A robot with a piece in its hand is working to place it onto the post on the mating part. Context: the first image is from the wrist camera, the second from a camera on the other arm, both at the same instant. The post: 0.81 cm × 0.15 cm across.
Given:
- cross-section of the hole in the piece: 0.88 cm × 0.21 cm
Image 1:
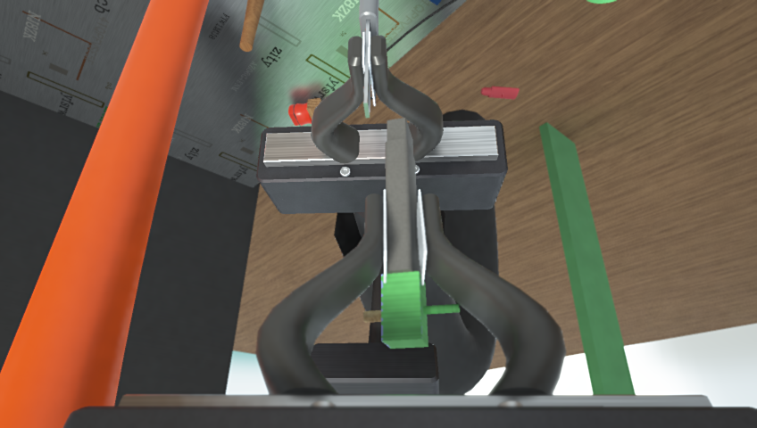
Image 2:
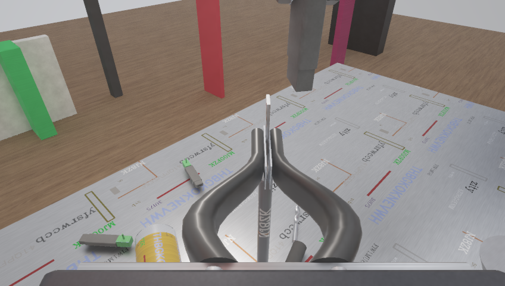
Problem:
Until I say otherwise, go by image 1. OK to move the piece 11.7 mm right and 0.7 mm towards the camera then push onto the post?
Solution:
No. That move goes the wrong way. Twist the piece 10.4 degrees clockwise, as seen from its tail end. Shift the piece 11.7 mm left and 0.7 mm towards the camera. Then push it straight on.
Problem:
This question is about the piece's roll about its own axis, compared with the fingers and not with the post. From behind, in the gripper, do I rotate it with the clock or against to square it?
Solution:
with
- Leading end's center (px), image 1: [400, 130]
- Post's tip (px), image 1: [366, 110]
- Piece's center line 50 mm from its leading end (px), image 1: [403, 267]
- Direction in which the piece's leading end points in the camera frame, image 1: [0.00, -0.89, 0.45]
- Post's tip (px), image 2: [268, 99]
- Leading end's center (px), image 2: [298, 83]
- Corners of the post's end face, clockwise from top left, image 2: [266, 94], [269, 94], [270, 104], [266, 104]
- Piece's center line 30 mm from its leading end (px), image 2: [307, 1]
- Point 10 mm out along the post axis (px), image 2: [269, 76]
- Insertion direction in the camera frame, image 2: [0.00, 0.79, 0.62]
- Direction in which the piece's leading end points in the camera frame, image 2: [-0.01, 0.79, 0.61]
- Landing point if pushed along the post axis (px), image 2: [297, 101]
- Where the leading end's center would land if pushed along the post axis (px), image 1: [399, 111]
